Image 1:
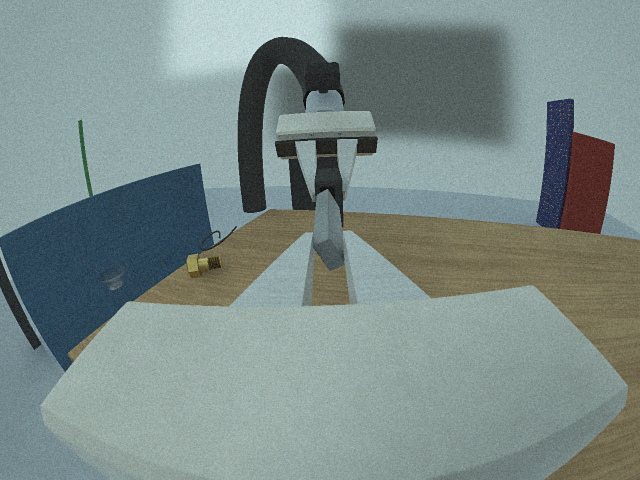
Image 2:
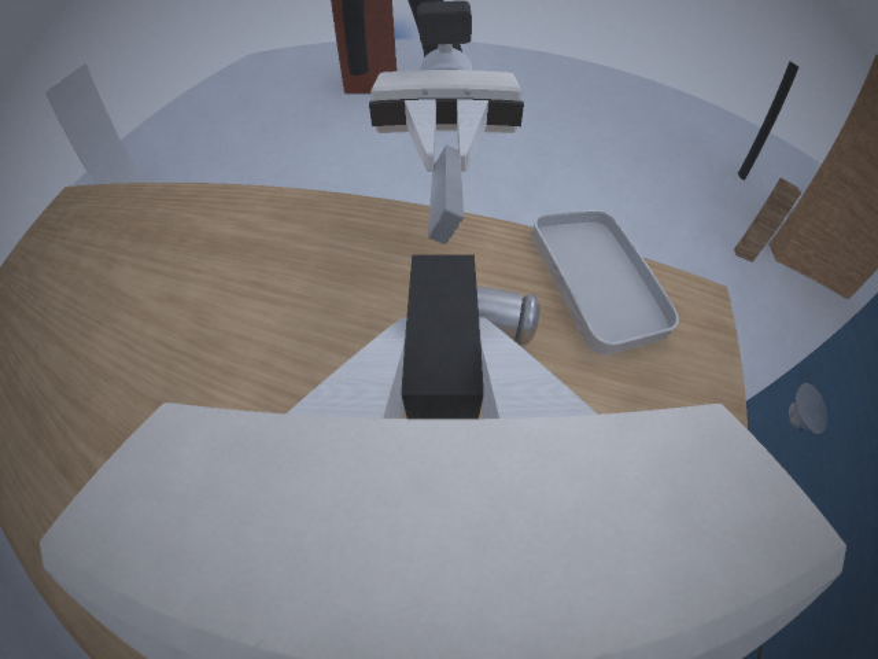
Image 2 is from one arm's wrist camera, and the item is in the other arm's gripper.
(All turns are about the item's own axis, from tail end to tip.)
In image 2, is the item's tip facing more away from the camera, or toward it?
toward
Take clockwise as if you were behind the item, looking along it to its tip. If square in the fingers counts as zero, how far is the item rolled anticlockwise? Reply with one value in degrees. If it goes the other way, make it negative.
28
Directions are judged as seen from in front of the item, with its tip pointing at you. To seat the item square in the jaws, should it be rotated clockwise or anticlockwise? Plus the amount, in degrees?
28° anticlockwise
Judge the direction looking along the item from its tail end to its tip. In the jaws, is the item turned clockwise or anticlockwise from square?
anticlockwise
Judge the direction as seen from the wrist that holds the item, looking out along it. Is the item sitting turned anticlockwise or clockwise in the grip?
anticlockwise
